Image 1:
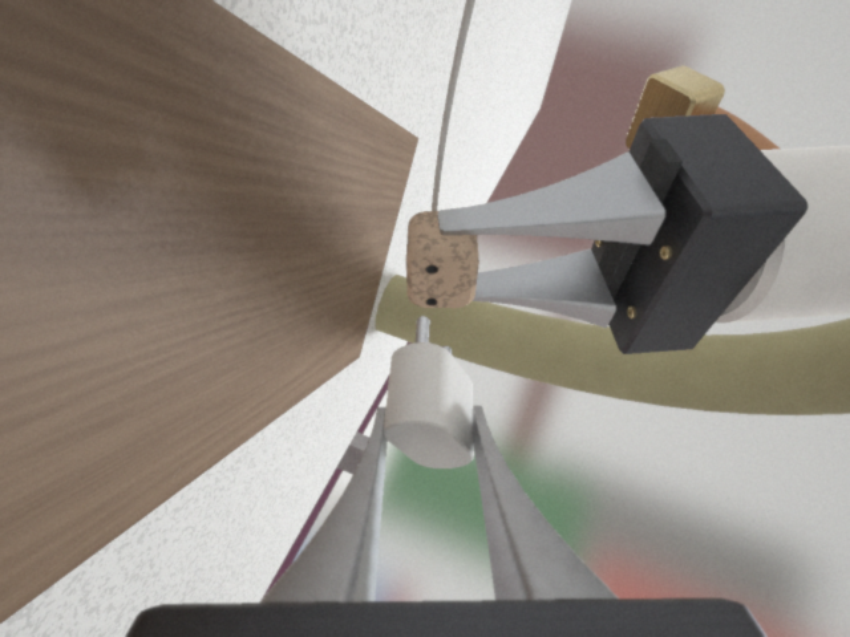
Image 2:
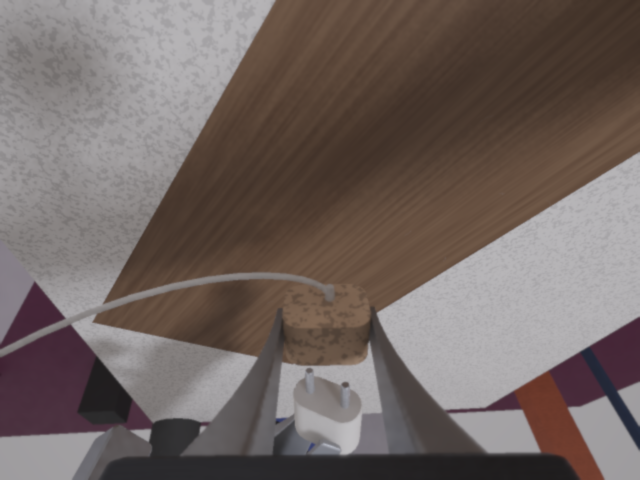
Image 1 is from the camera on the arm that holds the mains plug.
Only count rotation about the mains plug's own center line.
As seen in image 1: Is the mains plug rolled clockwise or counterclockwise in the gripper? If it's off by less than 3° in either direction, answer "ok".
counterclockwise

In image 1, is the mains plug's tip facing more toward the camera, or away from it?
away

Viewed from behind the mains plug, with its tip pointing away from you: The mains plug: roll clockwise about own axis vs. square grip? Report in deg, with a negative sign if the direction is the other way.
-25.7

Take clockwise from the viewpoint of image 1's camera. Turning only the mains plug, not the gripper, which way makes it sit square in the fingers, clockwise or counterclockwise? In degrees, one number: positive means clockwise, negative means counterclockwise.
25.7
